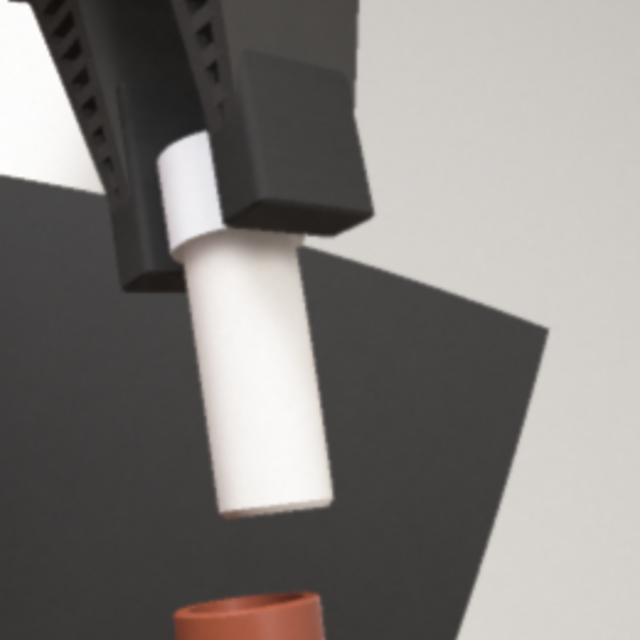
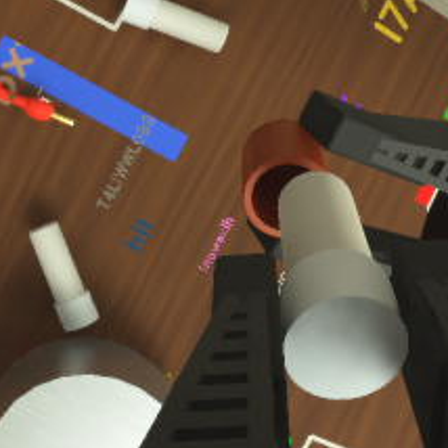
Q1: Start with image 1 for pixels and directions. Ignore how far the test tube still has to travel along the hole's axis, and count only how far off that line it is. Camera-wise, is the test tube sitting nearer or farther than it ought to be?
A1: nearer
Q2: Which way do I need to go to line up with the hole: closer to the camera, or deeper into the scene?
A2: Deeper into the scene.
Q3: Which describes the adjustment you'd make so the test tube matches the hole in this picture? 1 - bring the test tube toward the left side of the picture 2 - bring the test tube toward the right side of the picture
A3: 1
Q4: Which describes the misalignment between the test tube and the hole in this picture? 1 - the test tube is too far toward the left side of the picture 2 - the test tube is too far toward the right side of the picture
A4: 2
